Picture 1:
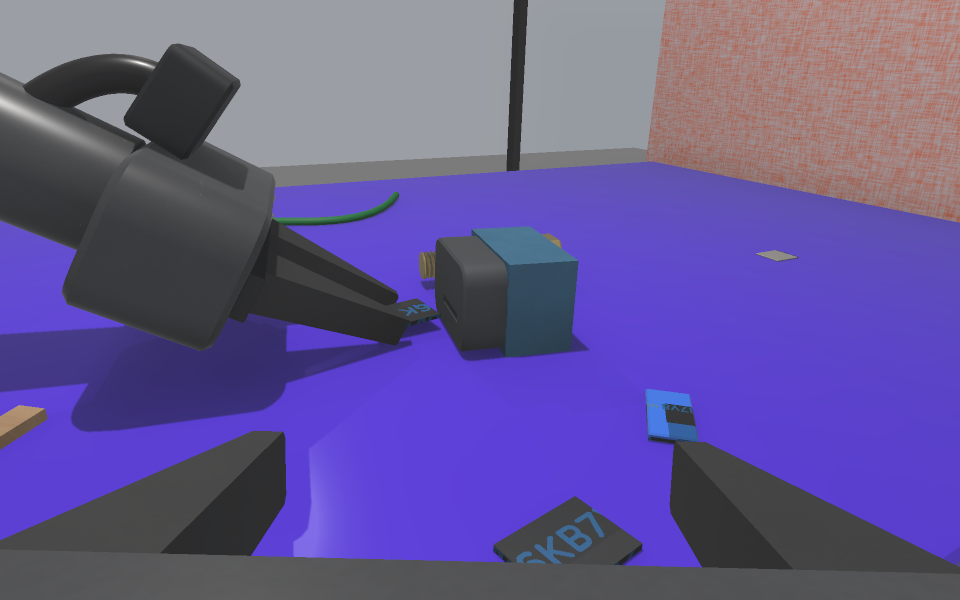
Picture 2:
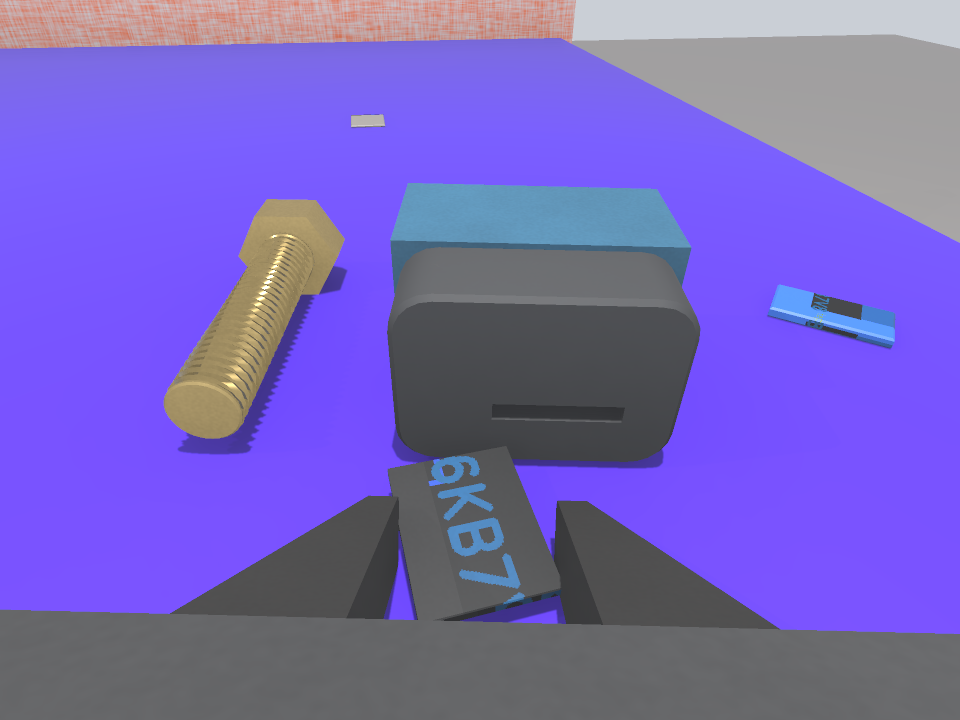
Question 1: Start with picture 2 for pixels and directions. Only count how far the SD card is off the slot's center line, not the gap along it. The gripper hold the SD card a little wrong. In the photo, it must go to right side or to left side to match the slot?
Right side

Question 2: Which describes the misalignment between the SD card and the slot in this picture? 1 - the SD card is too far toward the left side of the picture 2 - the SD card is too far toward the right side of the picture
1

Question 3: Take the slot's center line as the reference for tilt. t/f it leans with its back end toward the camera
false

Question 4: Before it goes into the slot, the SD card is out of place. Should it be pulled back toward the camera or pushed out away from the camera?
Pulled back

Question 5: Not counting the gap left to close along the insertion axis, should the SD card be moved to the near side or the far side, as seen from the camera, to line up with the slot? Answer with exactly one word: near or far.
near

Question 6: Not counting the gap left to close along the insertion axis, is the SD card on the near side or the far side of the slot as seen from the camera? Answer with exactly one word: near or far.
far

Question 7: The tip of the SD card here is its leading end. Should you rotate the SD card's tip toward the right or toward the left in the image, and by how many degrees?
Toward the right, 16°

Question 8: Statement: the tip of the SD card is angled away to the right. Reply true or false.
false
